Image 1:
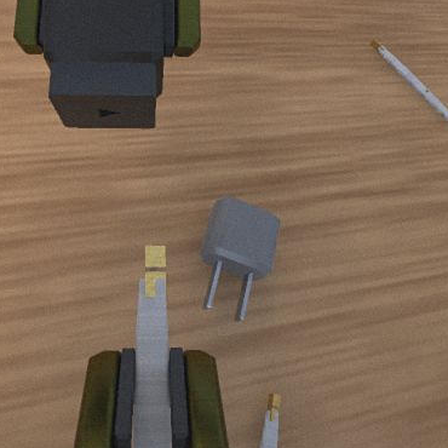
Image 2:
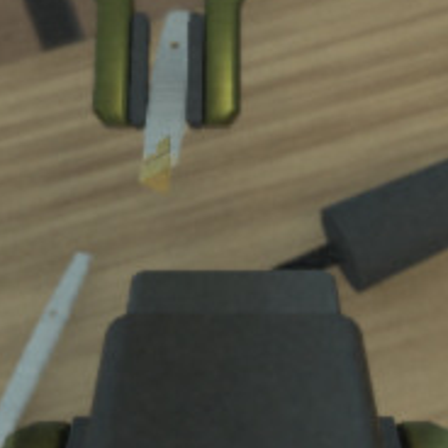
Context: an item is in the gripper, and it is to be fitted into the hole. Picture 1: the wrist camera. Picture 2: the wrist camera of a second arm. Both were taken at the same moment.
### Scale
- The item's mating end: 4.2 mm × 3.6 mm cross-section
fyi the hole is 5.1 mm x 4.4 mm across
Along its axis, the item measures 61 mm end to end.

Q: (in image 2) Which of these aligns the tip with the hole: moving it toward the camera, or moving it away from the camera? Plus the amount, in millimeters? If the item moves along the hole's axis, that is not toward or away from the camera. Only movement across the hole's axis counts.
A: away, 2.9 mm

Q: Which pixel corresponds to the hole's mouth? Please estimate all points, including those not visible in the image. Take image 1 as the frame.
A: (106, 113)

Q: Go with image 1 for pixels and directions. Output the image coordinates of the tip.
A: (152, 245)

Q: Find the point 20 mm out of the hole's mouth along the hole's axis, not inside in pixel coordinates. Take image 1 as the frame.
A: (102, 211)

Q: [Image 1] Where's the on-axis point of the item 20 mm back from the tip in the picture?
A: (152, 366)

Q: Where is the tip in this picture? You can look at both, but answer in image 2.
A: (157, 181)

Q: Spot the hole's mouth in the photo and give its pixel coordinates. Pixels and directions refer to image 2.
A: (233, 351)

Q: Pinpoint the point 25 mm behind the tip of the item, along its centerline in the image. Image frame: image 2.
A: (169, 97)

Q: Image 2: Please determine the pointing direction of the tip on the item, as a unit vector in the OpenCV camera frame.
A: [0.01, 0.34, -0.94]

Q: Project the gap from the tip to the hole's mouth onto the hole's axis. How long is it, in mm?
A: 26.8 mm

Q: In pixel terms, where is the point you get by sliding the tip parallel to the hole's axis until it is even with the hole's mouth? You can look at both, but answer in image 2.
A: (137, 321)

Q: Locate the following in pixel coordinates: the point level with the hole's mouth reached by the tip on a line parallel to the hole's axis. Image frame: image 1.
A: (153, 107)

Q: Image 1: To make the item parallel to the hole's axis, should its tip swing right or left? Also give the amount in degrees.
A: 0 degrees

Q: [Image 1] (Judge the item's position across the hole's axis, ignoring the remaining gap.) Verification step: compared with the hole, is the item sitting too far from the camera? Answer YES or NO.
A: NO

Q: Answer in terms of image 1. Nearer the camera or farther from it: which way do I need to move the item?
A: Farther from it.

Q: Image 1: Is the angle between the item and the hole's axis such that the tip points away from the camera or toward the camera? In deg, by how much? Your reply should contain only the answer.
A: toward, 1 degree

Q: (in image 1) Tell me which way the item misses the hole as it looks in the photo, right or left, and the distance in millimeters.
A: Right, 9.4 millimeters
